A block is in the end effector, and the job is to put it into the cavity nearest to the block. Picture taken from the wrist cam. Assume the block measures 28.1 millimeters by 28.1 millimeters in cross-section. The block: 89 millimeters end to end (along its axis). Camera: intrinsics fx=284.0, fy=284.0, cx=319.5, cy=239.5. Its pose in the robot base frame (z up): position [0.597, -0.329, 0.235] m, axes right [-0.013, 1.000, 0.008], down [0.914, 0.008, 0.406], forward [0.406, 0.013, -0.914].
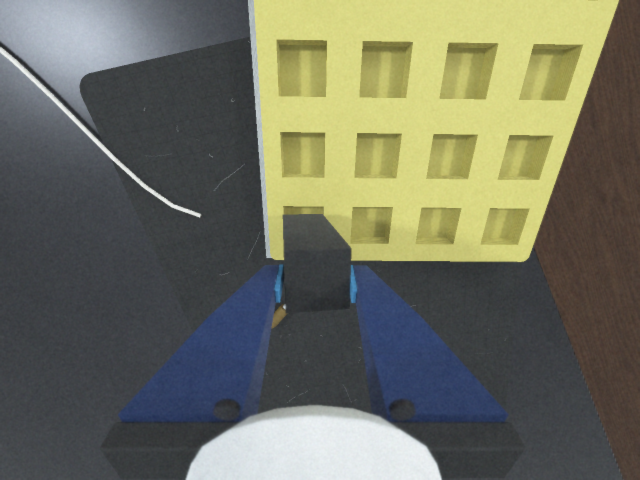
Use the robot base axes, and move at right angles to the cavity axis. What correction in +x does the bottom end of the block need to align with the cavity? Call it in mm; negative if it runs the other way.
-1
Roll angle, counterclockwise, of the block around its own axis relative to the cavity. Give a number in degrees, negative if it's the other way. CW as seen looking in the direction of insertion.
0
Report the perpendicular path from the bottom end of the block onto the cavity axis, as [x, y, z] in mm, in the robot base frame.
[-0.5, 0.0, 0.0]
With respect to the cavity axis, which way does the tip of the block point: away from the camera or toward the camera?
away
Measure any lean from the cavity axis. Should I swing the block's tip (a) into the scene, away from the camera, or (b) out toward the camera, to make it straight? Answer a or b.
b
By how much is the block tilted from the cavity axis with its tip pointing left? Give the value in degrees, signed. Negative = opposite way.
6
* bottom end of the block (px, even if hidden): (302, 233)
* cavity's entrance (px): (303, 225)
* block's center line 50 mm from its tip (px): (309, 254)
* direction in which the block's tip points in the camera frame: [-0.13, -0.25, 0.96]
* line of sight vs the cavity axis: 21°
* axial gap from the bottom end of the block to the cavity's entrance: 15 mm
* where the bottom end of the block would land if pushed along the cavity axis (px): (303, 226)
